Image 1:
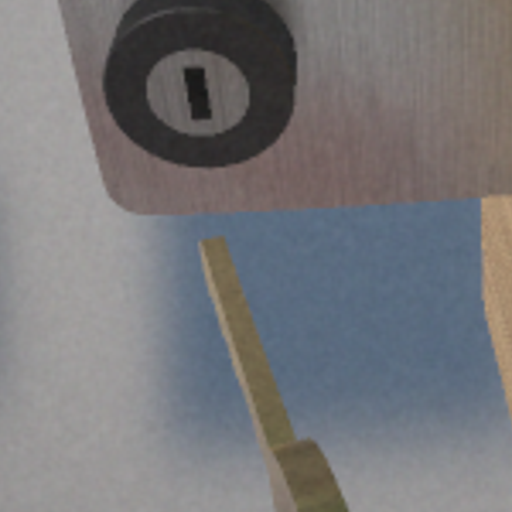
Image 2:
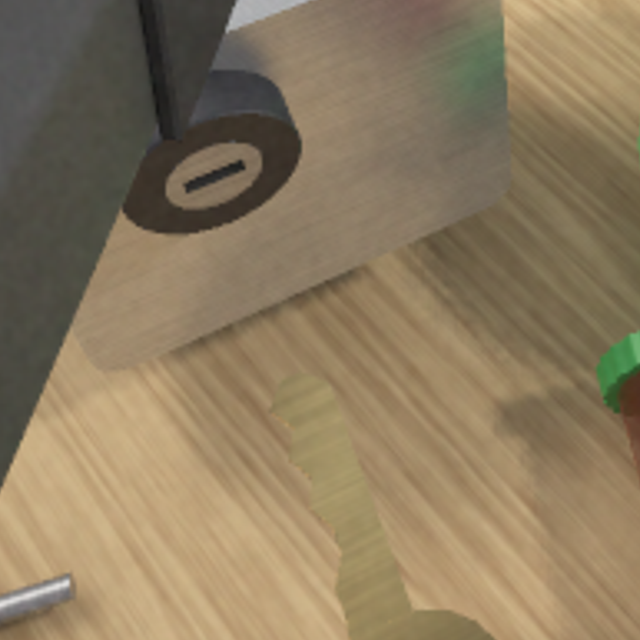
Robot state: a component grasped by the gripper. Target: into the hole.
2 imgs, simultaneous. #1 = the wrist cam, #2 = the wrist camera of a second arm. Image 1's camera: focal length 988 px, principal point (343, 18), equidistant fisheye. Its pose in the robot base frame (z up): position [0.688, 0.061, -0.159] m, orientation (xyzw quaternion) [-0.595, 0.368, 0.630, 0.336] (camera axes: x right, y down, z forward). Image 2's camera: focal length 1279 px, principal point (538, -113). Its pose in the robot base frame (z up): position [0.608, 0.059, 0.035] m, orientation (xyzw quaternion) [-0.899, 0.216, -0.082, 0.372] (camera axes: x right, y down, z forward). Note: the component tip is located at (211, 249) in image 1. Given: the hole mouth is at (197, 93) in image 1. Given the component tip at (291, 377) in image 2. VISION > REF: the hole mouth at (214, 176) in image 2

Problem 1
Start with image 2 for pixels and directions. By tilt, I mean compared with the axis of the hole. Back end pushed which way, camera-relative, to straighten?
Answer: Toward the camera.
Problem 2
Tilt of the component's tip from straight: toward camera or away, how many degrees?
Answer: Toward, 17°
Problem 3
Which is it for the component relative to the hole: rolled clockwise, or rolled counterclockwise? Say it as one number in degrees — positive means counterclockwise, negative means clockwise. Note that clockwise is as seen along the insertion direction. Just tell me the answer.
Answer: -2
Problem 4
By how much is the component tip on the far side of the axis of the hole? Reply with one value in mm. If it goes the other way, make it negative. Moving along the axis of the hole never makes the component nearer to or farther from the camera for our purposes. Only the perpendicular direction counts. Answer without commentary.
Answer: 5
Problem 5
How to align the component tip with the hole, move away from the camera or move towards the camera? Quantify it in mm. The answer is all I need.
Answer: Towards, 5 mm
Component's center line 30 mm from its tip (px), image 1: (279, 452)
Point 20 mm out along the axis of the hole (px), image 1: (181, 183)
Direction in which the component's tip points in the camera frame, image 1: [-0.31, -0.47, 0.83]
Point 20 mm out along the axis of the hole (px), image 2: (255, 284)
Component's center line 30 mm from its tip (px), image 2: (371, 601)
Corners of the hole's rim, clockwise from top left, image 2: (182, 182), (242, 158), (245, 169), (186, 193)
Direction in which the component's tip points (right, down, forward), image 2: [-0.42, -0.81, 0.40]
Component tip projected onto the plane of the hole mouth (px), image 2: (222, 193)
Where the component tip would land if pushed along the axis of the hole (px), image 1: (232, 90)
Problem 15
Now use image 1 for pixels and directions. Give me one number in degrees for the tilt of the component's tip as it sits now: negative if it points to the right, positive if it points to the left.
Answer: +17°
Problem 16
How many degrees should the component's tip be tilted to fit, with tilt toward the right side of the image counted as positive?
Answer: 17°
